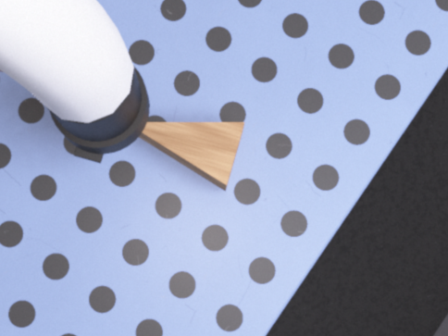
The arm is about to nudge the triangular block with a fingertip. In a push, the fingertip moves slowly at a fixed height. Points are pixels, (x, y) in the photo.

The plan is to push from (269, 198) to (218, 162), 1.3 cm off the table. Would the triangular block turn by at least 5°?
No
